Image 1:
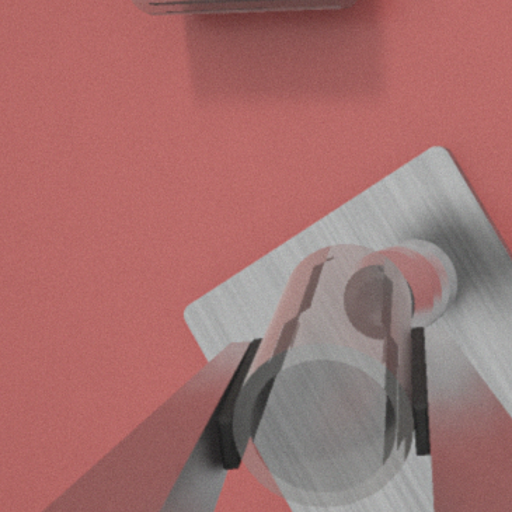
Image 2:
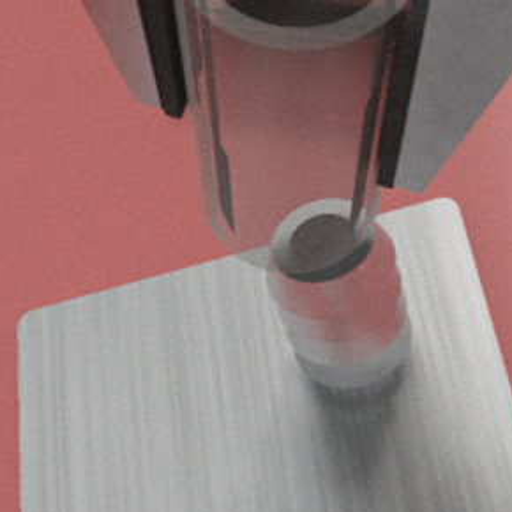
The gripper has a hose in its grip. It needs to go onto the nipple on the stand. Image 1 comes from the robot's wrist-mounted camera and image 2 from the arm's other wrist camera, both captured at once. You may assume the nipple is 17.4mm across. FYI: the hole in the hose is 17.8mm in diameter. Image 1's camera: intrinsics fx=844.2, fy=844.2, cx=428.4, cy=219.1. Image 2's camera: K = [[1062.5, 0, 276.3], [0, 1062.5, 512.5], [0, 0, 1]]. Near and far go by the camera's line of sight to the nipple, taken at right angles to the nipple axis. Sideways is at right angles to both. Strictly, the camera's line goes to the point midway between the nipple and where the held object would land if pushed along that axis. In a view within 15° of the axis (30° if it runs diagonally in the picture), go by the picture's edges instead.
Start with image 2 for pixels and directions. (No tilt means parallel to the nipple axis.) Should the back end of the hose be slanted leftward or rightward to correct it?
It should be slanted leftward.
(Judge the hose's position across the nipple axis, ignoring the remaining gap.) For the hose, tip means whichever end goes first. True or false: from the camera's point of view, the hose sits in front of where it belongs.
False
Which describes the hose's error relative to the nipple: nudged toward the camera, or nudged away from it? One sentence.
It's nudged away from the camera.
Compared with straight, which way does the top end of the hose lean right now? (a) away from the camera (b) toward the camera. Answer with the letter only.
b
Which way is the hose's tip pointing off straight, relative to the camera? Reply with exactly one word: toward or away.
away
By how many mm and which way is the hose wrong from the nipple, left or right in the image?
1.9 mm left
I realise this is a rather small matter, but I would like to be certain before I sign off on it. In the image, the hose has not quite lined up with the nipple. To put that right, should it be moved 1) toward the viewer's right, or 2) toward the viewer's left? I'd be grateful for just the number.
1
